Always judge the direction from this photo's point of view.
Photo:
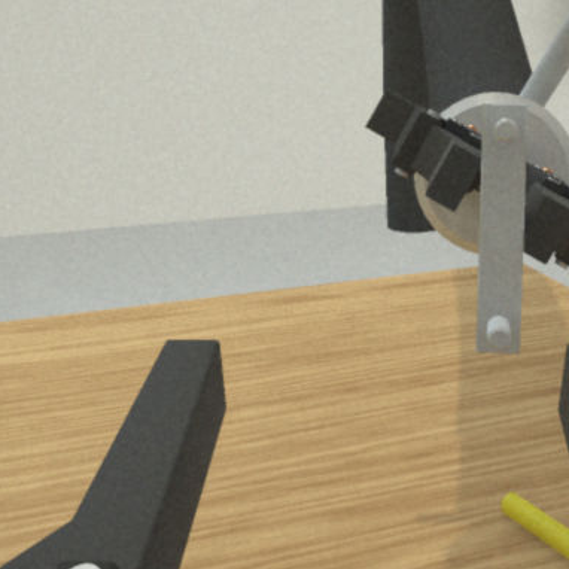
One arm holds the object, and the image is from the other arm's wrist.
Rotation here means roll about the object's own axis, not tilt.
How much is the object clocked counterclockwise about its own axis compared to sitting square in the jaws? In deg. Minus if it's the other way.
28
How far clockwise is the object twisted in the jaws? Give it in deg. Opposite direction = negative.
-28
